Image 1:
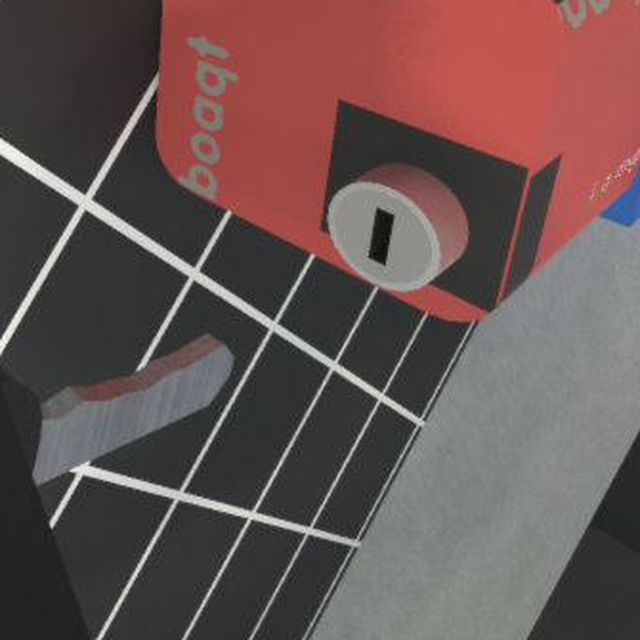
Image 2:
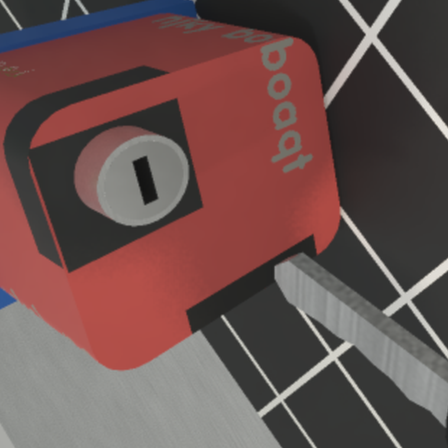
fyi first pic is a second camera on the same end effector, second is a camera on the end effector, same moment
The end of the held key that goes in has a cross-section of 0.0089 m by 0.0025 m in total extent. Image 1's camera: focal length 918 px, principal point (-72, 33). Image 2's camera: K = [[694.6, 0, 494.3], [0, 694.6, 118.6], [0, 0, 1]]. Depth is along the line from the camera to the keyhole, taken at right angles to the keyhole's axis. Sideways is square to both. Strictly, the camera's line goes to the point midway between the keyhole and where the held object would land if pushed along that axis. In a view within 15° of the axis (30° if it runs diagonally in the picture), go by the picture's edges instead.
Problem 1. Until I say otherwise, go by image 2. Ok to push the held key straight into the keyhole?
Not yet. Swing the held key's rear end 10° up in the image and 11° toward the camera, pivoting on its tip. Move the held key 4 mm up in the image. Then guide it straight in.
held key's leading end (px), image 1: (222, 361)
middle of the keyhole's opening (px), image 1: (381, 236)
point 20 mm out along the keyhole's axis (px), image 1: (303, 292)
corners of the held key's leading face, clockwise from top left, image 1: (216, 346), (234, 357), (229, 376), (211, 364)
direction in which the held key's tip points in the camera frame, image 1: [0.78, -0.03, 0.62]
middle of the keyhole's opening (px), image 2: (145, 180)
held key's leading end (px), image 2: (281, 268)
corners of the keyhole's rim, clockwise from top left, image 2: (131, 161), (146, 155), (158, 198), (144, 205)
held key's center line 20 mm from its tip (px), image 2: (377, 343)
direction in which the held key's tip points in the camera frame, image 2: [-0.80, -0.42, 0.44]
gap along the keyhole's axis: 42 mm
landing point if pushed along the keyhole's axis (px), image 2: (134, 198)
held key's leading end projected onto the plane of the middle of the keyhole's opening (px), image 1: (401, 231)
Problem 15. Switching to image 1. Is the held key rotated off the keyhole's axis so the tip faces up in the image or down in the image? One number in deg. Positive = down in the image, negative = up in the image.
8
